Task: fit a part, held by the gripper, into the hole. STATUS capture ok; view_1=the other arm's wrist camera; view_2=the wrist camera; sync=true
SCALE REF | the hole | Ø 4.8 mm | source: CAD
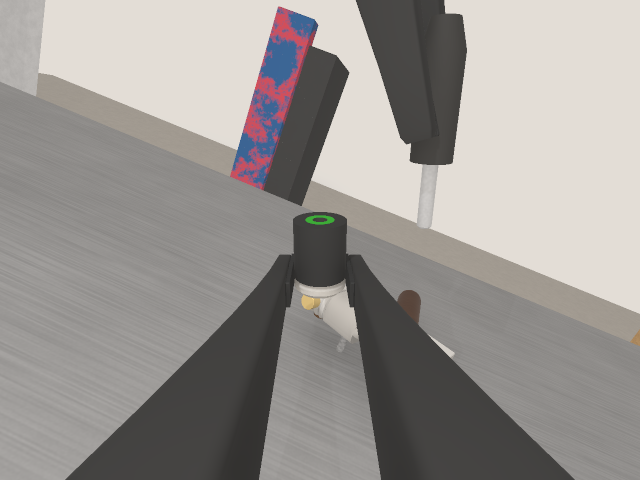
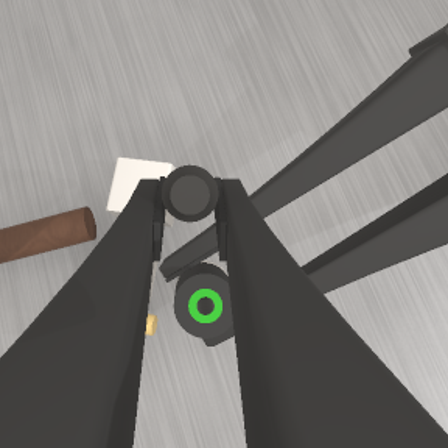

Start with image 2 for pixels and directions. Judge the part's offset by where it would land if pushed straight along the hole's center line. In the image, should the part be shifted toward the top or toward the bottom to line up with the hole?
Toward the bottom

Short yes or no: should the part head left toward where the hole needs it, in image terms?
No
